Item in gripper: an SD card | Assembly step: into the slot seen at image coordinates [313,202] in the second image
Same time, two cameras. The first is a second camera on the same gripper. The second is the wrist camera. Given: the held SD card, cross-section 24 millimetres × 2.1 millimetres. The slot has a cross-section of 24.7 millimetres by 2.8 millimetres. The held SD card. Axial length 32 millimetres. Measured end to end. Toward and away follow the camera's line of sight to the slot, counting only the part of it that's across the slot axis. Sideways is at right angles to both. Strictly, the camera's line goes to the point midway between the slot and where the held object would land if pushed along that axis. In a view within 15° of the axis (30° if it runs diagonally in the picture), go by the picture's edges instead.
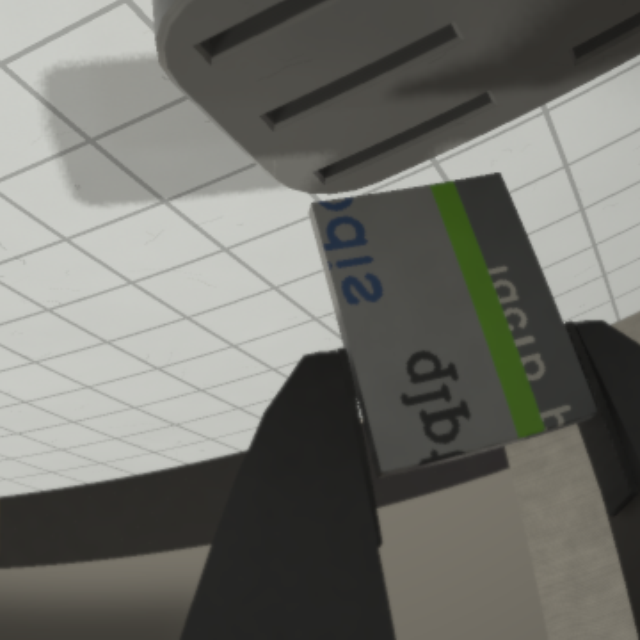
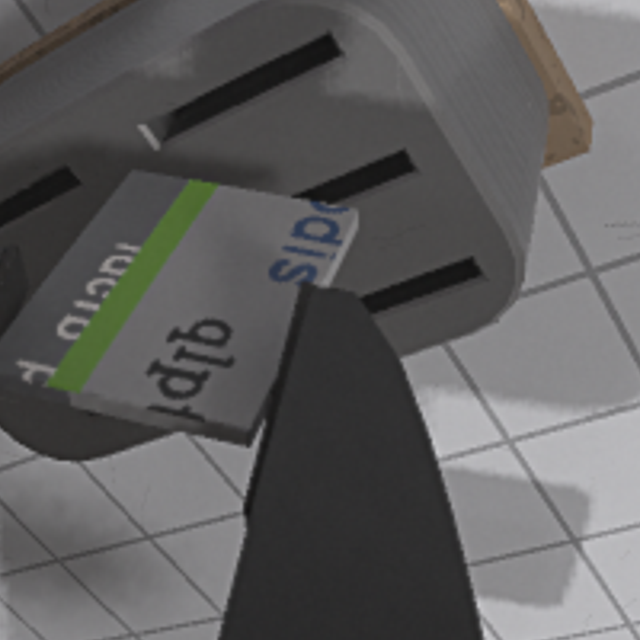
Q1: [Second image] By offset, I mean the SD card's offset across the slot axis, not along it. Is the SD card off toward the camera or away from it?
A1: toward
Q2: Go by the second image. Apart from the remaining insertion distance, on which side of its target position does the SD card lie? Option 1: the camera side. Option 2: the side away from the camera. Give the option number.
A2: 1
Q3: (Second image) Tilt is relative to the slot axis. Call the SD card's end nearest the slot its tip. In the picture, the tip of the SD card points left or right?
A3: right
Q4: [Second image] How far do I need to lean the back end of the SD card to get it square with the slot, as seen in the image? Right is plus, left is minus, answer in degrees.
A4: 4°
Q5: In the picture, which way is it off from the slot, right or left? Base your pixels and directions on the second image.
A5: left
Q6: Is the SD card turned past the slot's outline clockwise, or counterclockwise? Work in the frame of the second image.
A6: clockwise
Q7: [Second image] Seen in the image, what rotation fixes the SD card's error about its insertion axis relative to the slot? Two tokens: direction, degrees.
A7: anticlockwise 34
